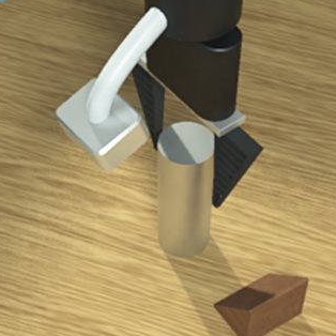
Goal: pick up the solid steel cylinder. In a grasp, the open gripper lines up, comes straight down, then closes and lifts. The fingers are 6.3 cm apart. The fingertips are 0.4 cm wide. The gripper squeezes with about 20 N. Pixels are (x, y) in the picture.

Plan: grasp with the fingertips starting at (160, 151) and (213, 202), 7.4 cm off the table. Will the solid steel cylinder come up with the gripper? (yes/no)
yes
